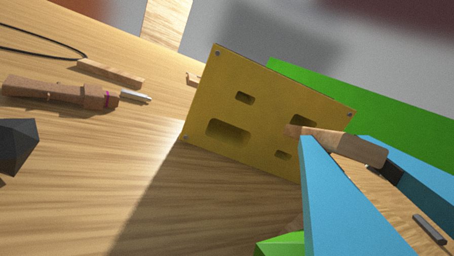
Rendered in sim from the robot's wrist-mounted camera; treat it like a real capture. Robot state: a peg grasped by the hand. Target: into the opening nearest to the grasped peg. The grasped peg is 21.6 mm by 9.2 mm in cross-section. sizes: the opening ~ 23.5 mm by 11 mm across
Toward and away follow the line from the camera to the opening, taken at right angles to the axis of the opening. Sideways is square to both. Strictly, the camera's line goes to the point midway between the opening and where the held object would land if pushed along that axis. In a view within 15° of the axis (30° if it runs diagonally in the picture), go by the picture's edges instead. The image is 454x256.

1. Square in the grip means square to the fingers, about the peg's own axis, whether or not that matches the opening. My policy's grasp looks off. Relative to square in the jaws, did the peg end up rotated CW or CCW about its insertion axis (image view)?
CW
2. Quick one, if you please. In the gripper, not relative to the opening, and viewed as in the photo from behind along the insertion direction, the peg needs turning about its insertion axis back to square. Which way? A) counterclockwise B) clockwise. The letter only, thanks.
A
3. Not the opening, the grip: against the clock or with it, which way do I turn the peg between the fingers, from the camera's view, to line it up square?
against
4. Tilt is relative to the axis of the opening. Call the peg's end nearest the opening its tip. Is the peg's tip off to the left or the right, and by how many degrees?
The left, 14°
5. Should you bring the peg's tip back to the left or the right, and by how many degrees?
The right, 14°
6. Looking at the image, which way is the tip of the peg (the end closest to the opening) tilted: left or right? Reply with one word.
left
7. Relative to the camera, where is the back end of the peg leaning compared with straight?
Toward the camera
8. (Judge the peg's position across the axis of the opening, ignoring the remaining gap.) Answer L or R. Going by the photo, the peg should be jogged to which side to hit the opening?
R
